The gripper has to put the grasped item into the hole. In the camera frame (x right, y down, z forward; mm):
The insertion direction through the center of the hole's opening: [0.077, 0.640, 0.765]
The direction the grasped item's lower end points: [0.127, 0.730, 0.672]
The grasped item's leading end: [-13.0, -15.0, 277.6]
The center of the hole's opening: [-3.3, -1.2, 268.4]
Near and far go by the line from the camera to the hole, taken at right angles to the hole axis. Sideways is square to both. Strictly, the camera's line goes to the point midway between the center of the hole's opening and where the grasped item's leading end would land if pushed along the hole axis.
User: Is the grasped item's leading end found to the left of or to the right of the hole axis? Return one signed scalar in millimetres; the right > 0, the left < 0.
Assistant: -7
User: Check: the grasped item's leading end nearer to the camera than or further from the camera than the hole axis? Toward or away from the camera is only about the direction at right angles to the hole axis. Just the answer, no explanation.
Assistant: Further
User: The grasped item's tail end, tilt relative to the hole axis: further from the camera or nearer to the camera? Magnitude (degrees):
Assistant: Further, 8°
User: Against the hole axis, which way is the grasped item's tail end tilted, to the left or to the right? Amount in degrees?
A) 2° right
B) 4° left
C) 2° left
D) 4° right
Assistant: C
